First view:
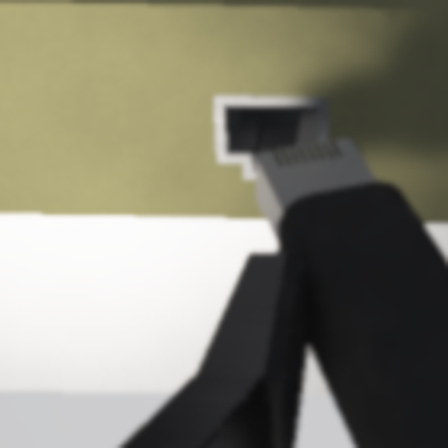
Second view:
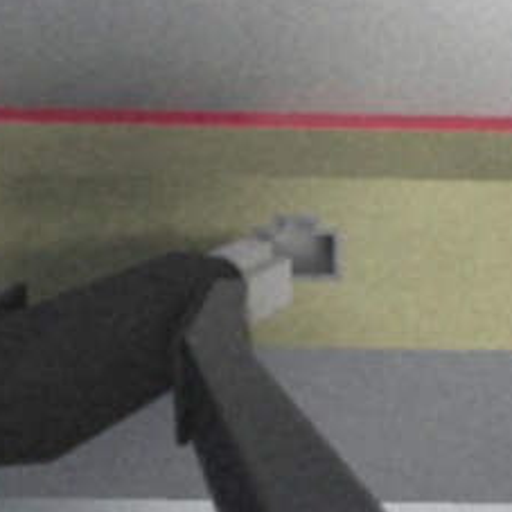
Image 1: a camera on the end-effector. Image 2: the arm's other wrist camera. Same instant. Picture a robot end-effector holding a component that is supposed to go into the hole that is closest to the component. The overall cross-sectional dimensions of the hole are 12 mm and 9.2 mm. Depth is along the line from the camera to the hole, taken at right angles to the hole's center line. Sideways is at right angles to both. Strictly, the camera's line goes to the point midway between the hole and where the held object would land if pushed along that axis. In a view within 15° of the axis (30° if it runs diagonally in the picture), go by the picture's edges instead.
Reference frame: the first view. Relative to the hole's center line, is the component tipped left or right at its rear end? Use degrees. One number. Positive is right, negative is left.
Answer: 22

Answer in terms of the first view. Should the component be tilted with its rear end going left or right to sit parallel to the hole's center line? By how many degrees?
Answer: 22 deg left

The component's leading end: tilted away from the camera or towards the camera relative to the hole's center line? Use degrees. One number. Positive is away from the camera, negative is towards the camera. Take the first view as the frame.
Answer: -2

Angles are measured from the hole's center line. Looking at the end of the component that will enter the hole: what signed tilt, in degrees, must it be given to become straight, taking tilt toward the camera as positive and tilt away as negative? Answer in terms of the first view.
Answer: -2°

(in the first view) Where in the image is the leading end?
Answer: [302, 168]

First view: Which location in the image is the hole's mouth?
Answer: [271, 131]

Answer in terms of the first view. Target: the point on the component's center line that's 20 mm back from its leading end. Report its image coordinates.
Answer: [356, 264]

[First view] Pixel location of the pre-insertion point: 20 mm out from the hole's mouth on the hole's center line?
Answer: [252, 201]

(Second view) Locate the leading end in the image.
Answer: [258, 275]

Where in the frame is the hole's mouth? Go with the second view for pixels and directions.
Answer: [297, 254]

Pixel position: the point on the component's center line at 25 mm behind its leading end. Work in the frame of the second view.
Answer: [159, 323]

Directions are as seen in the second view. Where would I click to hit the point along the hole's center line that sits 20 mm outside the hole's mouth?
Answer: [279, 306]

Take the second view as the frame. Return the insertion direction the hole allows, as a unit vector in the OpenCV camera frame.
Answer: [-0.01, -0.27, 0.96]

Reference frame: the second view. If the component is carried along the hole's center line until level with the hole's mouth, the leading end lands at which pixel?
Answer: [268, 251]

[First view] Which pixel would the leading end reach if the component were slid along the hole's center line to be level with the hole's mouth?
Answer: [308, 135]

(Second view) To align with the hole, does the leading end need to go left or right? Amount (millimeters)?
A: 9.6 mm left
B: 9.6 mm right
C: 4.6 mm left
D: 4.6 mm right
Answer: D

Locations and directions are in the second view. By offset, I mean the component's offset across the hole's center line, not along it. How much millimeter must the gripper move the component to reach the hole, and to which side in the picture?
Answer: 4.6 mm to the right
